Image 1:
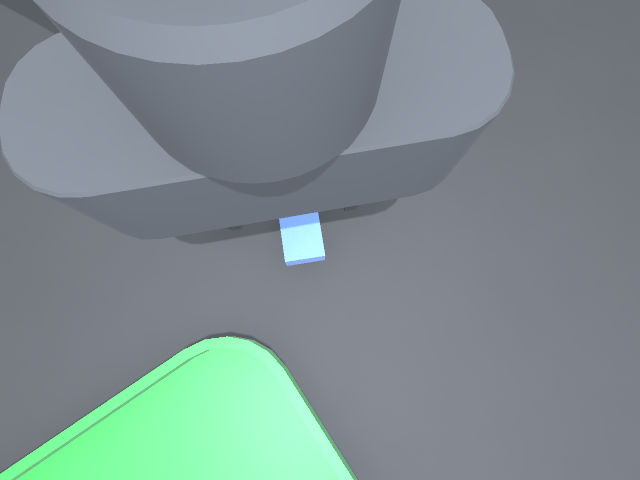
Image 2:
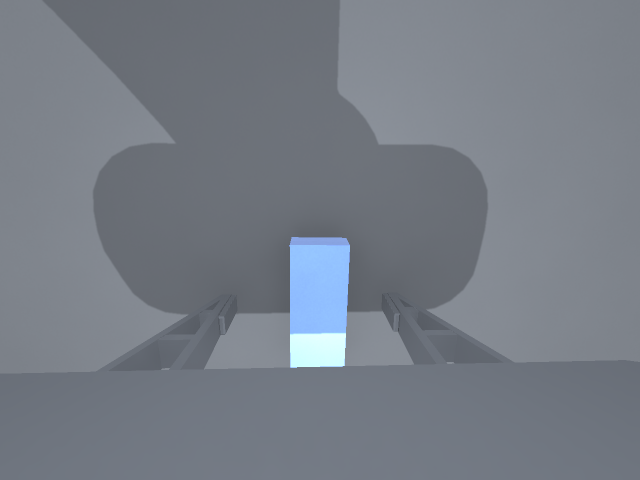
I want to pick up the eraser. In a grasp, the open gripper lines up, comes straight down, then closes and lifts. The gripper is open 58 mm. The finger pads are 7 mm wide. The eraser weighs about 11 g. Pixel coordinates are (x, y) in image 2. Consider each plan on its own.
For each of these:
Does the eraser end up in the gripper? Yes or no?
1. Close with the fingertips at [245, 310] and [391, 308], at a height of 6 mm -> Yes
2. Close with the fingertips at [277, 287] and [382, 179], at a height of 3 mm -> No
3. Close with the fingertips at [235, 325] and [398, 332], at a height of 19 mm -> No
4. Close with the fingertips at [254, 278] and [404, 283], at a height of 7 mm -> Yes
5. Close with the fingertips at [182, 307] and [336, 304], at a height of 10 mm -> No
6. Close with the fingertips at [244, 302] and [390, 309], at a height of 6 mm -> Yes
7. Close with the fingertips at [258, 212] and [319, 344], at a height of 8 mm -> No
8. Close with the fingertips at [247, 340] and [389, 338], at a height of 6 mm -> Yes
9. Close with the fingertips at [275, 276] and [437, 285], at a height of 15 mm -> No
